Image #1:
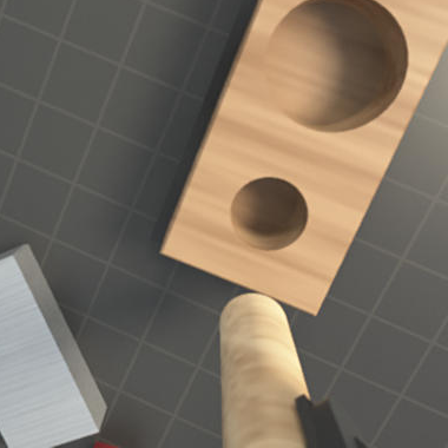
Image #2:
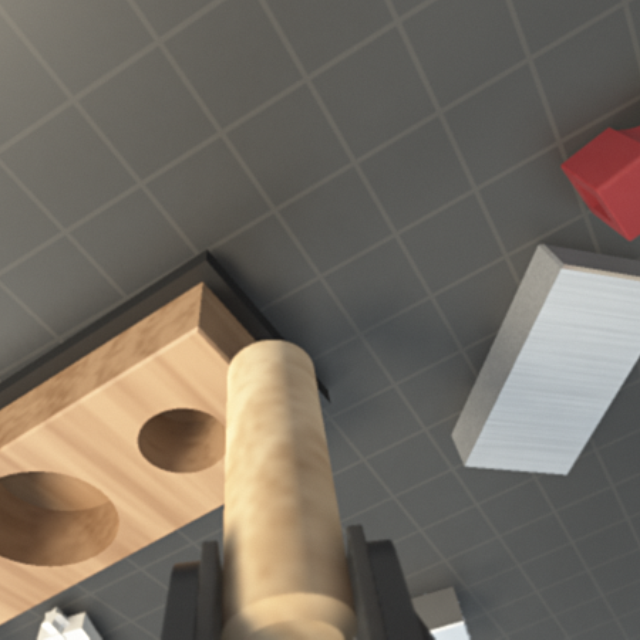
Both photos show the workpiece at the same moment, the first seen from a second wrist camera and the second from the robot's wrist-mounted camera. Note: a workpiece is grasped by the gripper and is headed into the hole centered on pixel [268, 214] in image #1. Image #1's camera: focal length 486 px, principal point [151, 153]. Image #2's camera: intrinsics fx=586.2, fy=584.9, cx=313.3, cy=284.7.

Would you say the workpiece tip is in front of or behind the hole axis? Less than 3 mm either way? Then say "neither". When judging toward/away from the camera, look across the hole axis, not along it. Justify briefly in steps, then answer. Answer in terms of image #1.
Image #1: tip at [252, 320], hole at [268, 214]
Image #2: tip at [270, 369], hole at [183, 442]
Let g be the gap along the axis, d the offset away from image #1's camera, and s the offset to the right in image #1
s ≈ -10.7 mm
In image #1 it looks 25.3 mm out along the axis: 0.3 g + 0.95 d + 0.13 s = 25.3
In image #2 it looks -15.6 mm out along the axis: 0.71 g - 0.69 d - 0.14 s = -15.6
Solving: g = 2.5 mm, d = 27.3 mm
So: Behind
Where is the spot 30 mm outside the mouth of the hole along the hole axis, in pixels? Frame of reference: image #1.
[284, 255]
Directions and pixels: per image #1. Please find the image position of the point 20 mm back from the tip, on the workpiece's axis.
[259, 363]
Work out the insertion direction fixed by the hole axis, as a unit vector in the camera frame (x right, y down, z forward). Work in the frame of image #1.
[0.13, -0.16, 0.98]
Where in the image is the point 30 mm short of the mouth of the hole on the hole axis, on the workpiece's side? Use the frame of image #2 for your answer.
[170, 562]
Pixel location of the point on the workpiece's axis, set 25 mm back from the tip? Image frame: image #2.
[277, 460]
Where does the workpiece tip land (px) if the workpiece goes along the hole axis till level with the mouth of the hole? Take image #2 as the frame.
[270, 361]
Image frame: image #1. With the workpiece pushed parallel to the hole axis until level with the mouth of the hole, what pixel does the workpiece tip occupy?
[251, 316]
